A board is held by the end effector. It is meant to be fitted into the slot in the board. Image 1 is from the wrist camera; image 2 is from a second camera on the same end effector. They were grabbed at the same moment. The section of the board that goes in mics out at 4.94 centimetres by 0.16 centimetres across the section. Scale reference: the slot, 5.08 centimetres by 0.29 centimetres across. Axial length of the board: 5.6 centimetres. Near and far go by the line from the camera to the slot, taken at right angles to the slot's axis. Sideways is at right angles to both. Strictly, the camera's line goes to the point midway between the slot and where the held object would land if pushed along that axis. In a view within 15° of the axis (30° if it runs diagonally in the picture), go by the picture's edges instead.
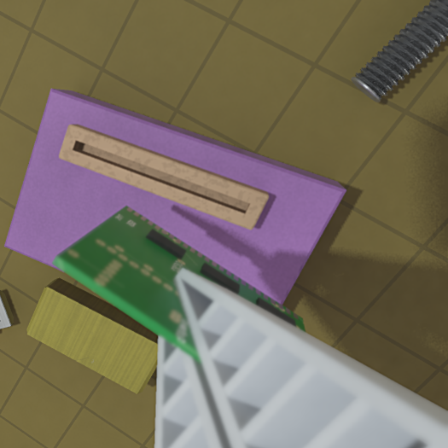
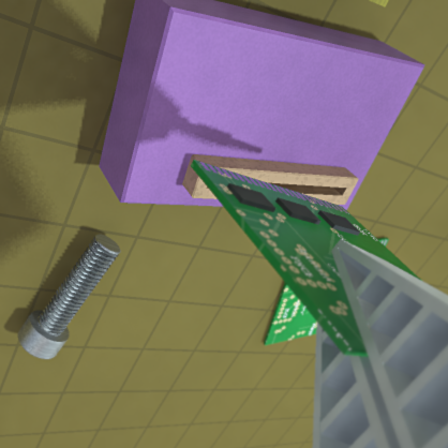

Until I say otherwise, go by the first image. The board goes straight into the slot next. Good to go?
Not yet. Turn the board 11.4° counterclockwise, as seen from its back end. Shift the board 17.5 mm left and 17.8 mm toward the top of the picture. Then push it straight in.
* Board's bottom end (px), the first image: (210, 262)
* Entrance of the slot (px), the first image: (157, 175)
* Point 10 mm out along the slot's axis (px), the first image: (151, 179)
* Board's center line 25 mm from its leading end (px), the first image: (201, 291)
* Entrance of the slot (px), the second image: (281, 188)
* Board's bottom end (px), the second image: (273, 187)
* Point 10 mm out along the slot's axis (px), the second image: (299, 206)
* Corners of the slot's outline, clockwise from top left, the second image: (209, 178), (346, 187), (342, 195), (206, 188)
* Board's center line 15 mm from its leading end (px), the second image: (308, 223)
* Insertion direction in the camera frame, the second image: [-0.38, -0.64, 0.66]
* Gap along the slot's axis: 21.5 mm
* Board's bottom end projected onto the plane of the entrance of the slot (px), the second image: (232, 145)
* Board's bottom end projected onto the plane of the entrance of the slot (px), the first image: (216, 244)
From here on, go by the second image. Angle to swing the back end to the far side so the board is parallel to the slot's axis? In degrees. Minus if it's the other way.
0.0
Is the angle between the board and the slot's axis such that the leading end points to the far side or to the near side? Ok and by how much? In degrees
0.0°
